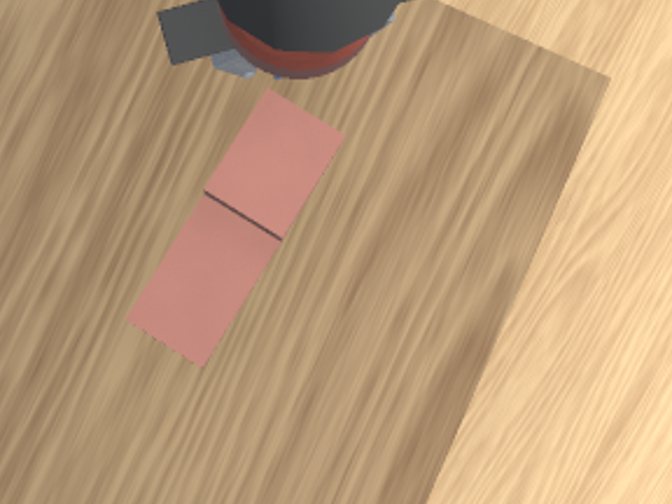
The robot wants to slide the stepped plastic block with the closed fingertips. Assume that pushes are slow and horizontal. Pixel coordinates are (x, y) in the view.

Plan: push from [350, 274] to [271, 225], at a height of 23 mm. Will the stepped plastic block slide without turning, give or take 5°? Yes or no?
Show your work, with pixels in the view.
In the view, it goes mostly left.
The center of mass is at [247, 210].
The push's line passes through the center of mass.
Pushing left, through the center of mass, slides it with almost no turn.
Answer: Yes
